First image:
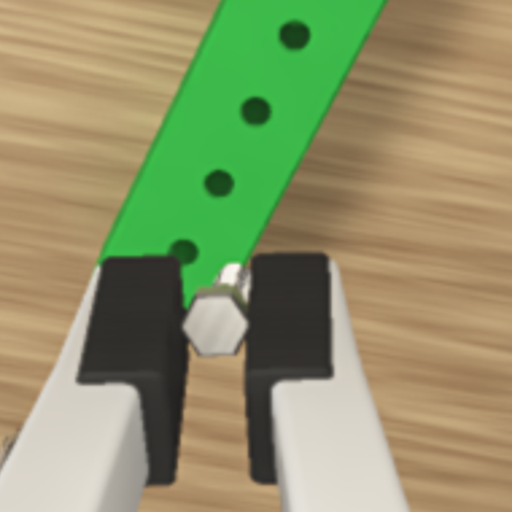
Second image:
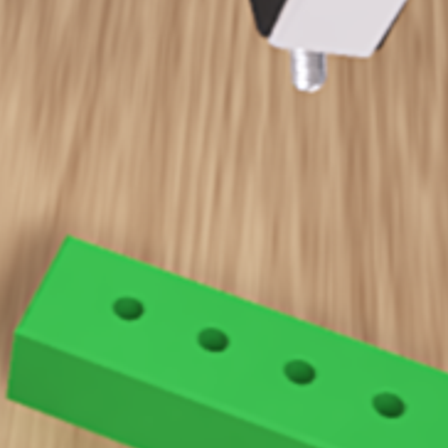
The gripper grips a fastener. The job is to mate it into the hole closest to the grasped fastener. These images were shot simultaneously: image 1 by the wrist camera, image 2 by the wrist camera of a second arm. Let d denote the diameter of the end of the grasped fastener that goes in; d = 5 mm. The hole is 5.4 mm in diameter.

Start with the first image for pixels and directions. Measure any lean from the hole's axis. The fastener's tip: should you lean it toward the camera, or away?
toward
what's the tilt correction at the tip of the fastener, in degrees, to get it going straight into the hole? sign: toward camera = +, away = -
+15°
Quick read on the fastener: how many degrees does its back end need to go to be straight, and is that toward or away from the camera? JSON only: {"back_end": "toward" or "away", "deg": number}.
{"back_end": "away", "deg": 15}
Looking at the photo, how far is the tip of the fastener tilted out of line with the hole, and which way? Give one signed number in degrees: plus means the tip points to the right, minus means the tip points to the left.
4°
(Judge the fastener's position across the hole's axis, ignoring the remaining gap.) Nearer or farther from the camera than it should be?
farther
